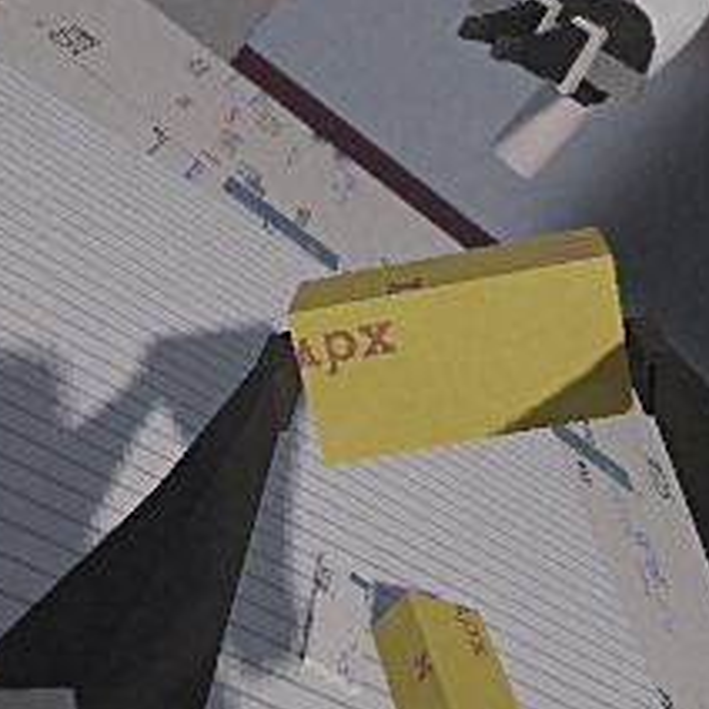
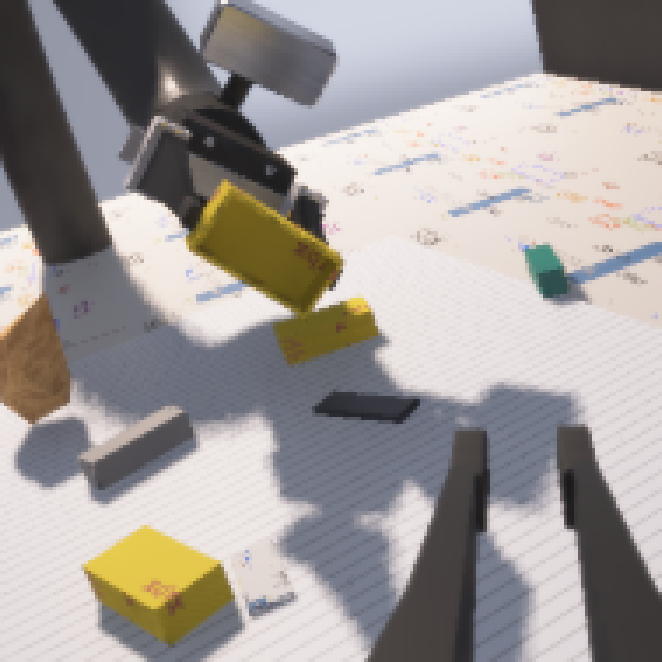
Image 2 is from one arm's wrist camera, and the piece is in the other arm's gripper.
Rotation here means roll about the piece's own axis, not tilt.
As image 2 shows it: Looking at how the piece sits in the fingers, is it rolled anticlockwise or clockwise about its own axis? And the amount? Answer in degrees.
Clockwise, 8 deg

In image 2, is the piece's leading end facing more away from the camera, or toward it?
Toward

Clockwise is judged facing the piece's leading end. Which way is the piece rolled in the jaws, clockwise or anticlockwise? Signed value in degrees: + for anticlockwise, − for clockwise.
-8

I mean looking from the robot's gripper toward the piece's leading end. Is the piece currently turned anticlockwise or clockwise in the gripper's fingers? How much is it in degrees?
Anticlockwise, 8 deg
